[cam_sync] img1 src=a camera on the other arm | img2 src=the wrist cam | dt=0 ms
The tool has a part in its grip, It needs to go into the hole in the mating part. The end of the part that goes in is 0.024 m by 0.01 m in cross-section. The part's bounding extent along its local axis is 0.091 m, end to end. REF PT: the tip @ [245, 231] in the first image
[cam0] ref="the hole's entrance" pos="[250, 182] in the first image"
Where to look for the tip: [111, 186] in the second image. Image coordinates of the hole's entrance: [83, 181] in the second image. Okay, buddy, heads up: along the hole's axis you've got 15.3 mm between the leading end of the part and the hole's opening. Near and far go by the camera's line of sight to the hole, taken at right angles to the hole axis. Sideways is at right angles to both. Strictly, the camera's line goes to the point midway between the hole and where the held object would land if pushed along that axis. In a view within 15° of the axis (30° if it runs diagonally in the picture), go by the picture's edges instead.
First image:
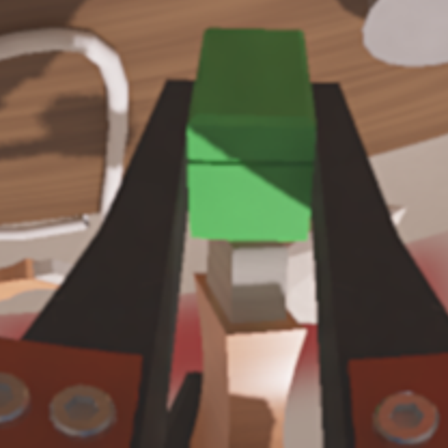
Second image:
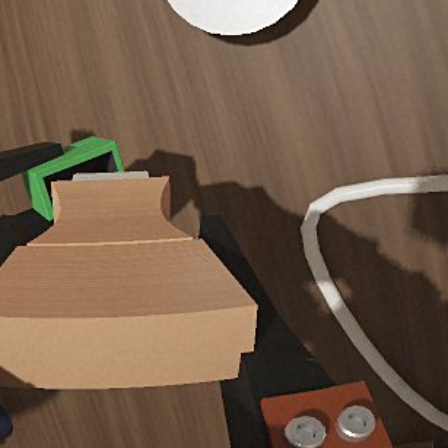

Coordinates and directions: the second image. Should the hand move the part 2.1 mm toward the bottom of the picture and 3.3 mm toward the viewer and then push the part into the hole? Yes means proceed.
No. Tilt the part's back end 17° toward the top of the picture and 19° away from the viewer, pivoting on its tip. Roll it 14° anticlockwise, as seen from its back end. Then make that move, and push it straight in.
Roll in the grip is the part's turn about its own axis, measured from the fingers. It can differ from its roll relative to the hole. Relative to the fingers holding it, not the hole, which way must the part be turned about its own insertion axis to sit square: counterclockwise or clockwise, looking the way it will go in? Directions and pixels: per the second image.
Clockwise
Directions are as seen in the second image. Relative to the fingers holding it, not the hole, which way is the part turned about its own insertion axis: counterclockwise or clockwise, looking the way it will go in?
Counterclockwise
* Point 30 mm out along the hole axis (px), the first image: [247, 296]
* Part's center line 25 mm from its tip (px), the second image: [111, 213]
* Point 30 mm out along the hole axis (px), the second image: [119, 197]
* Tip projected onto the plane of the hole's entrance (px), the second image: [93, 179]
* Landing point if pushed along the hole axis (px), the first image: [246, 170]
